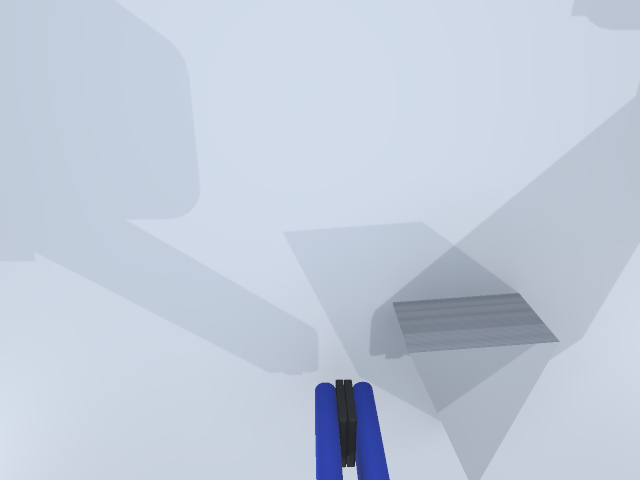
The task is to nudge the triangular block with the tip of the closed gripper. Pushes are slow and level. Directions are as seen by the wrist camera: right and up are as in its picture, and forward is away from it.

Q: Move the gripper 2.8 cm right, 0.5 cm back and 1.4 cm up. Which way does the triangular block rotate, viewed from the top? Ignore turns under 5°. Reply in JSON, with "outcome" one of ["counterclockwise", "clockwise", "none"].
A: {"outcome": "clockwise"}

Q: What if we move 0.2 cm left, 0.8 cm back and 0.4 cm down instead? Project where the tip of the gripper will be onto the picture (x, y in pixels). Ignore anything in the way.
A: (337, 423)
